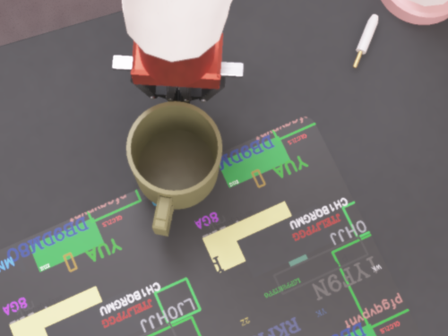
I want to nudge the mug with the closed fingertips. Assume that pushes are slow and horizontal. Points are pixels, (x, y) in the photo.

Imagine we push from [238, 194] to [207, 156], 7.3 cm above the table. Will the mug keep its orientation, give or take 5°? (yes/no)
no
